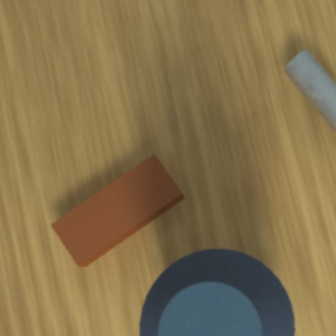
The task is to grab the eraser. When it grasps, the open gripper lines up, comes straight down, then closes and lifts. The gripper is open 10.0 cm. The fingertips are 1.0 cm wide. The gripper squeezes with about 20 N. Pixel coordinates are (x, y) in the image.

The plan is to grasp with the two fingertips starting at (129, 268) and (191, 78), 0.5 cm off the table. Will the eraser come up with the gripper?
No.
